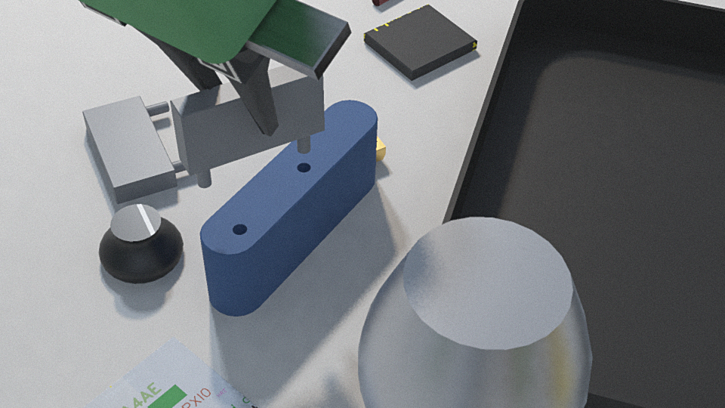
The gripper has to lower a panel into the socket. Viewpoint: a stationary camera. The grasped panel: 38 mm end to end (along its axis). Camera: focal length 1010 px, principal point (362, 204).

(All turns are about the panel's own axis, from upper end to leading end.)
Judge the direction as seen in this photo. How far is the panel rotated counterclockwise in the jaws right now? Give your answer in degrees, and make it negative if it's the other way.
-28
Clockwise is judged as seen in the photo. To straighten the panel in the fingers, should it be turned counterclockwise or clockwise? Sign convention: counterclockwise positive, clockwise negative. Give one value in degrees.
28
